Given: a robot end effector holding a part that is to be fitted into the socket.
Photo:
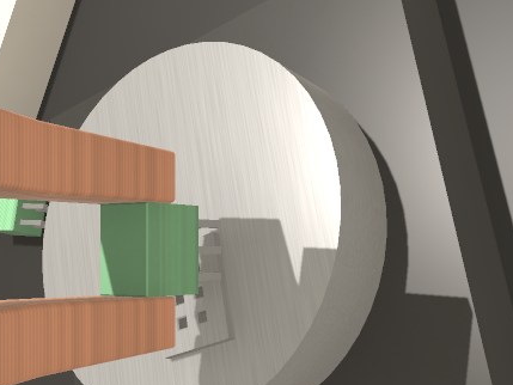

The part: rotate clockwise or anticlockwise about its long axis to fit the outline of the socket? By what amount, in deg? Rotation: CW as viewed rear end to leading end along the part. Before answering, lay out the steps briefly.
Across its leading end, its midline runs from [207, 220] to [207, 279]
Matched to the socket, that would run from [201, 222] to [214, 278]
So it's rolled about 17° clockwise
Answer: anticlockwise, 17°

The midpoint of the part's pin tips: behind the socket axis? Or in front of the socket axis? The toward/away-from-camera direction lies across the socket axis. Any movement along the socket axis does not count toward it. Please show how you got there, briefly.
Leading end at [207, 250], socket at [188, 295]
Gap along the axis ≈ 1.1 mm
Pushed straight in, it lands at [211, 251]
Its miss has a component of 13.7 px toward the viewer
Scale that way ≈ 3.83 px/mm
Offset = 13.7 / 3.83 = 3.6 mm
Answer: in front

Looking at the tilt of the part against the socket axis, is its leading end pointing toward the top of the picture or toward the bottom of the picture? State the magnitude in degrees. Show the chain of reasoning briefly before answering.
Leading end at [207, 250]
20 mm back along its center line: [138, 249]
If it were straight, that would be at [137, 233]
The difference has a component of 16.0 px toward the bottom of the picture
At about 5.63 px/mm, that's 16.0 / 5.63 = 2.8 mm
Its rear end leans asin(2.8 / 20) = 8° that way, so its leading end points toward the top of the picture
Answer: up, 8°

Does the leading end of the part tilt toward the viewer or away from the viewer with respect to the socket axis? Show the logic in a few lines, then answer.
Leading end at [207, 250]
20 mm back along its center line: [138, 249]
If it were straight, that would be at [137, 233]
The difference has a component of 4.3 px toward the viewer
At about 4.05 px/mm, that's 4.3 / 4.05 = 1.1 mm
Its rear end leans asin(1.1 / 20) = 3° that way, so its leading end points away from the viewer
Answer: away

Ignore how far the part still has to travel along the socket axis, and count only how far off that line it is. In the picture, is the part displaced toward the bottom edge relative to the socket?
No

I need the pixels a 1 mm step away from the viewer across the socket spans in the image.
3.8

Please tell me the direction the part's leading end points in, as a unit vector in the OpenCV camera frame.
[0.53, 0.00, 0.85]
